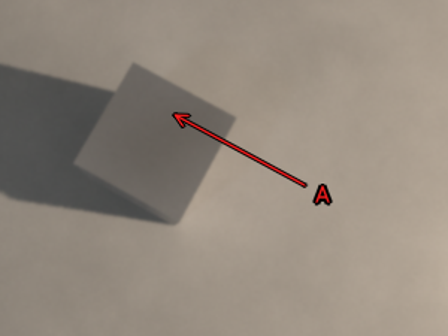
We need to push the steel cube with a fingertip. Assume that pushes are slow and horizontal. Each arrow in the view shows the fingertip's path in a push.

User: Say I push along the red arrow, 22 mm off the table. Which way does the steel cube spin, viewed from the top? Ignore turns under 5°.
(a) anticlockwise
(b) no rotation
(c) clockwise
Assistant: a
